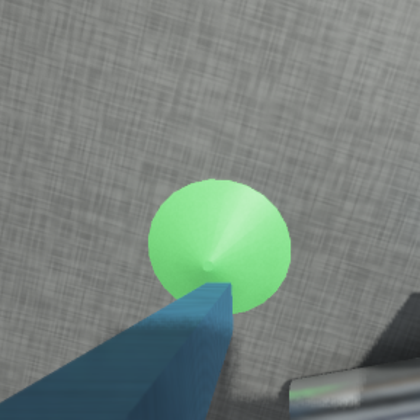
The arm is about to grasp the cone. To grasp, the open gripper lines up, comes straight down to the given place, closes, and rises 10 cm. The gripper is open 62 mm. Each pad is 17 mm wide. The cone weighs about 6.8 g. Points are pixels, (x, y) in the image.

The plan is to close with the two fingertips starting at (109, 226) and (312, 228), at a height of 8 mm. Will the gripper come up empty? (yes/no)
yes
